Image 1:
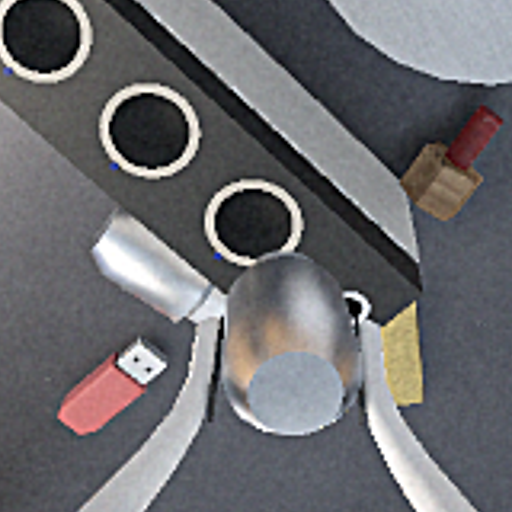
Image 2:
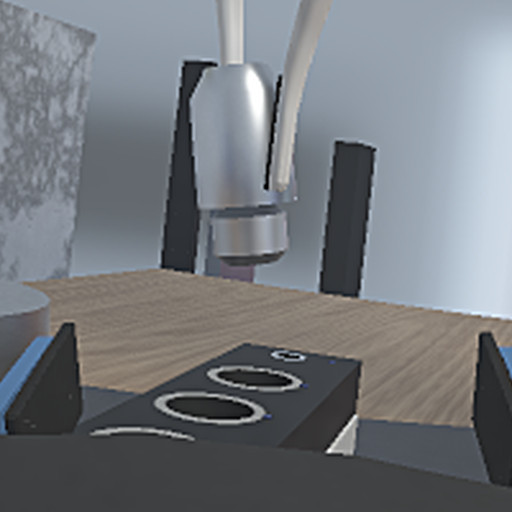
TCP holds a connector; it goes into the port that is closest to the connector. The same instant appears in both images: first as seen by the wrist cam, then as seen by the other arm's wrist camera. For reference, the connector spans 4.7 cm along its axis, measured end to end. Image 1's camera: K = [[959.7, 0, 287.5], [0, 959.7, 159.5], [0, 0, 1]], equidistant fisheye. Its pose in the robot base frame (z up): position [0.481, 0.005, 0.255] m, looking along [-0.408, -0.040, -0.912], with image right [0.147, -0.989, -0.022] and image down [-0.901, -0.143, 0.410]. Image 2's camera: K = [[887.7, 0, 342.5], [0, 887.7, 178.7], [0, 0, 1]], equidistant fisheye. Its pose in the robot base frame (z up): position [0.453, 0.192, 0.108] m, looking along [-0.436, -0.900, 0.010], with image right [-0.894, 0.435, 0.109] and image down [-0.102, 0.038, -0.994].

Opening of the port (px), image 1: (253, 224)
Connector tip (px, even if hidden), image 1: (282, 287)
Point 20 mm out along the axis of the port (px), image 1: (248, 268)
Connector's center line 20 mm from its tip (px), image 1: (287, 326)
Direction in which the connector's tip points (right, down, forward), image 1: [-0.05, -0.24, 0.97]
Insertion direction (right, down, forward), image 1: [0.02, -0.41, 0.91]
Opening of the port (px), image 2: (254, 378)
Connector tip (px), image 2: (252, 262)
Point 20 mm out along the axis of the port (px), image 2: (263, 294)
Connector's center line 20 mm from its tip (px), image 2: (245, 178)
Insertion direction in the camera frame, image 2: [-0.11, 0.99, -0.01]
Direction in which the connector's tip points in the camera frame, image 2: [0.08, 1.00, 0.03]
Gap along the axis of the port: 26.7 mm
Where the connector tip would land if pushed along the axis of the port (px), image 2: (241, 370)
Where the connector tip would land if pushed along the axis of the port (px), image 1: (285, 225)

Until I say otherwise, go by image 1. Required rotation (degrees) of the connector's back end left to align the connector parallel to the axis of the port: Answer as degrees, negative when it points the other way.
+3.3

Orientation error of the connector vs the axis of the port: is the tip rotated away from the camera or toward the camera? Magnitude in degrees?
Away, 10.5°

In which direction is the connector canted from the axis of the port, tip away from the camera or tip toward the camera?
Away
